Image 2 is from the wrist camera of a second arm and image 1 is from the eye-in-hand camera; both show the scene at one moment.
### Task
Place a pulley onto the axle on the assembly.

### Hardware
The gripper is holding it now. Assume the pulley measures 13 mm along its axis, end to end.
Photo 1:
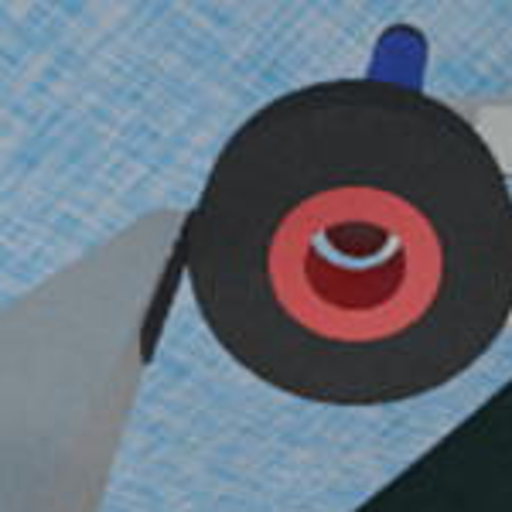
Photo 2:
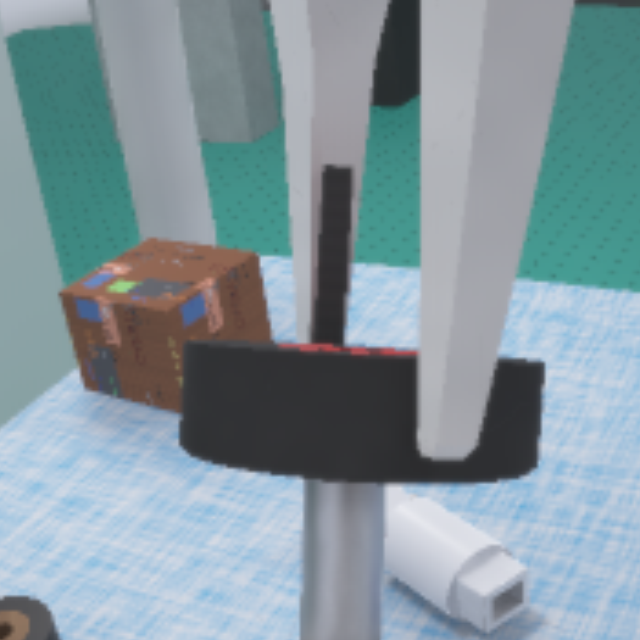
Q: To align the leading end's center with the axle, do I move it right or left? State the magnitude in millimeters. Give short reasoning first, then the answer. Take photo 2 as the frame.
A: Leading end at (358, 457), axle at (345, 480)
Gap along the axis ≈ 2.8 mm
Pushed straight on, it lands at (357, 480)
Its miss has a component of 12.2 px right
Scale that way ≈ 8.31 px/mm
Offset = 12.2 / 8.31 = 1.5 mm
=> Left, 1.5 mm

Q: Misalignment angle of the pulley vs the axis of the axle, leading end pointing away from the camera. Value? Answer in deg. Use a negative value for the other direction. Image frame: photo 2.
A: 5
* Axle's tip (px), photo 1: (357, 227)
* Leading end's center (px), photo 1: (356, 225)
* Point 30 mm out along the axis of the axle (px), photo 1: (330, 331)
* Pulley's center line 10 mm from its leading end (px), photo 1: (355, 256)
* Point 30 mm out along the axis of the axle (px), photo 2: (352, 232)
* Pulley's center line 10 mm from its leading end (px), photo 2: (363, 374)
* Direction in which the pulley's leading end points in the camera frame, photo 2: [-0.06, 0.99, 0.10]
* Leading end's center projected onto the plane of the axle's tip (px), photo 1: (358, 218)

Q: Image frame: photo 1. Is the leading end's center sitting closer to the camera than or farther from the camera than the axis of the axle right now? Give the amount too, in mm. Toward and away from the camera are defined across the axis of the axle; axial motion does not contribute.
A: Closer, 1.5 mm

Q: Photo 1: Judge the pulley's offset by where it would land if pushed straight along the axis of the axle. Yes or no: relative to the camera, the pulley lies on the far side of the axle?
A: No
